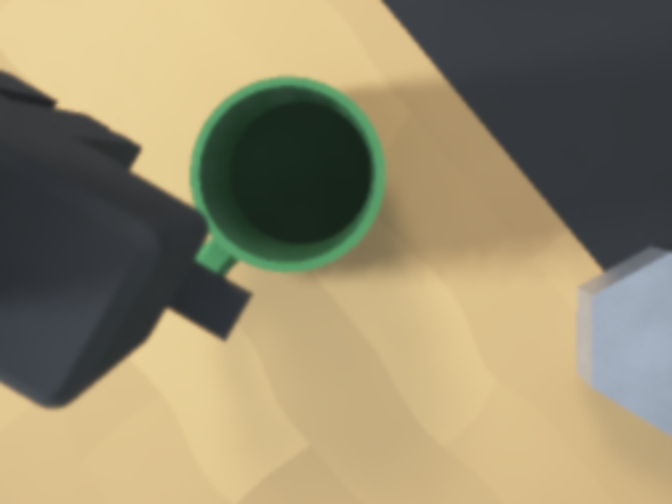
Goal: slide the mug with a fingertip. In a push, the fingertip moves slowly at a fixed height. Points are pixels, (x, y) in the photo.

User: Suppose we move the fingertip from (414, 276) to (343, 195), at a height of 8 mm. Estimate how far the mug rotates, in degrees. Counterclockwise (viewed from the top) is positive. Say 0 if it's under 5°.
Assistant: 20
